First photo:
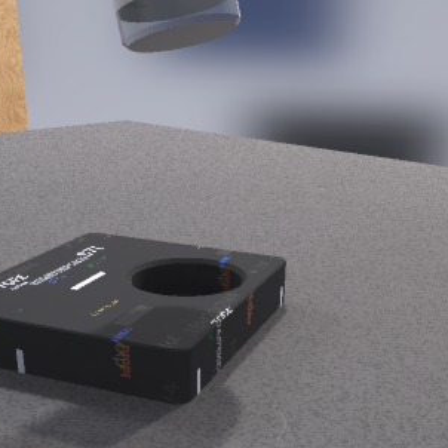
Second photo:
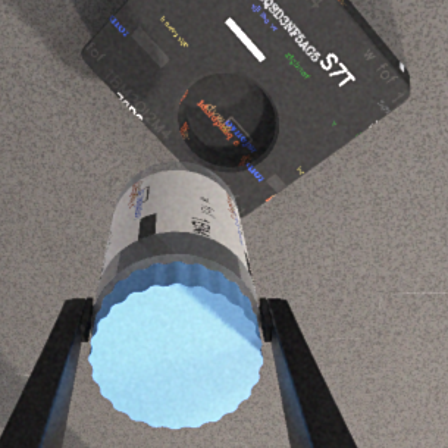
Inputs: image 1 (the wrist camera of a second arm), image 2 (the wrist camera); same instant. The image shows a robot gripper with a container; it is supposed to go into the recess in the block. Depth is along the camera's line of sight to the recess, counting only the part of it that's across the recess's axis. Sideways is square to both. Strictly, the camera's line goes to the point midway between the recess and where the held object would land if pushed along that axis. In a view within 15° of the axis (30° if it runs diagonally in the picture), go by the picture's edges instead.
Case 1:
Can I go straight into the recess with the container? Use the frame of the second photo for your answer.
No. Tilt the container's back end 11° to the left and 13° further from the camera, pivoting on its leading end. Then push it straight in.
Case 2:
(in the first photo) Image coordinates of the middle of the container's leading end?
(182, 37)
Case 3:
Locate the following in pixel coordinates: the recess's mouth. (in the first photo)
(186, 275)
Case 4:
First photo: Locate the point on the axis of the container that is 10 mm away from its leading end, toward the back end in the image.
(176, 9)
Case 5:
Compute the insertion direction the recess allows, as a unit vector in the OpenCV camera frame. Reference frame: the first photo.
[-0.02, 0.91, 0.42]
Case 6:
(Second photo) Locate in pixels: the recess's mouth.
(225, 123)
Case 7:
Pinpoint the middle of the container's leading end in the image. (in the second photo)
(176, 218)
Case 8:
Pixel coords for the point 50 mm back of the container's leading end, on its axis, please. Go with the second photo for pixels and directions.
(176, 281)
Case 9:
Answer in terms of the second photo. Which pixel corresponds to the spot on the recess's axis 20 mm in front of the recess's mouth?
(216, 139)
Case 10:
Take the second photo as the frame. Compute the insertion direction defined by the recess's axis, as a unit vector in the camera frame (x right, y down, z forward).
[0.26, -0.52, 0.82]
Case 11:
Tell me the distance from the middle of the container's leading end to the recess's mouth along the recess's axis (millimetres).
95.4 mm
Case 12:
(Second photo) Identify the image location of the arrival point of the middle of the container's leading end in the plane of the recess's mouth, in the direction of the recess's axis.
(227, 122)
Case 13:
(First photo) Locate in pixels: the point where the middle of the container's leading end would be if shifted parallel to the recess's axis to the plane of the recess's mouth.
(184, 275)
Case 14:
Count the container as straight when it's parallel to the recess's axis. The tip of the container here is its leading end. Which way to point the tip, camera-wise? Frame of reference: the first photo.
Away from the camera.
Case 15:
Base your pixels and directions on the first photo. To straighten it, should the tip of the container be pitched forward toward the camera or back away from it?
The tip should be pitched back away from the camera.
